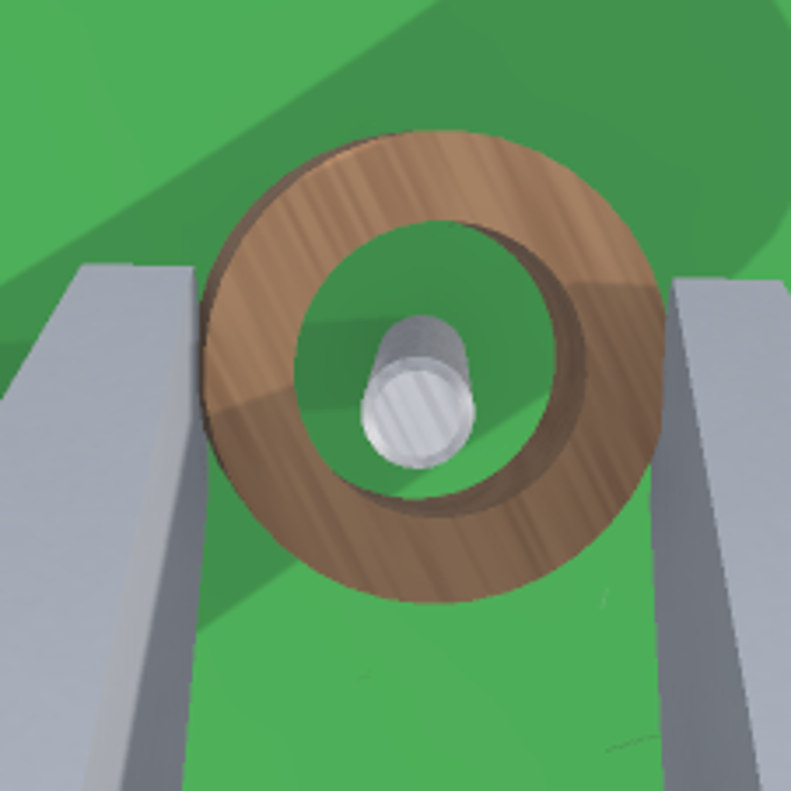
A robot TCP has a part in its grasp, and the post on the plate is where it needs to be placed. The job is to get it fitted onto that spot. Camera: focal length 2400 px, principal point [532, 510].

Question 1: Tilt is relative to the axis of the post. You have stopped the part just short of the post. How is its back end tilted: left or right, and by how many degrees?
Right, 10.4°
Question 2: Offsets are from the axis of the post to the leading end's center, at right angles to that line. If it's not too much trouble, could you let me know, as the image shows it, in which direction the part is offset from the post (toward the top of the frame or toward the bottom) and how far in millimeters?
Toward the top of the frame, 5.1 mm
